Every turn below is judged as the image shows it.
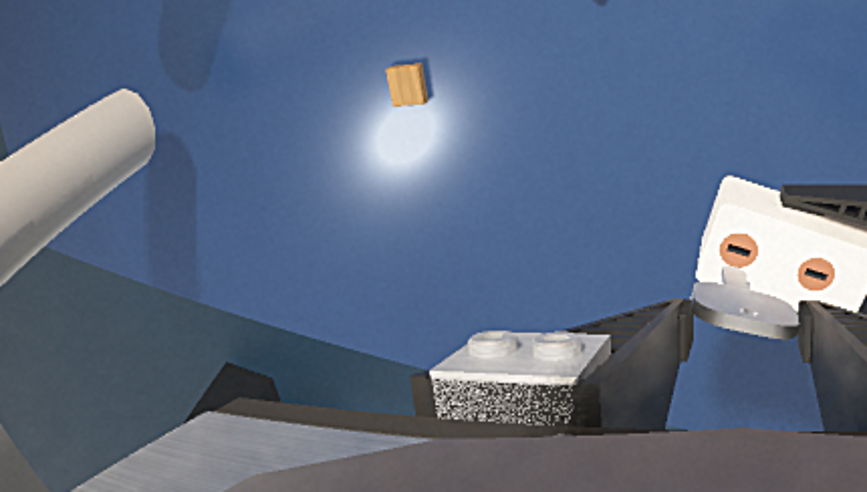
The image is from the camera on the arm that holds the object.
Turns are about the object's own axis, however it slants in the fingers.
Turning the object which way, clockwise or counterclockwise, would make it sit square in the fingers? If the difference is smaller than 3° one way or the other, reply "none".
Counterclockwise
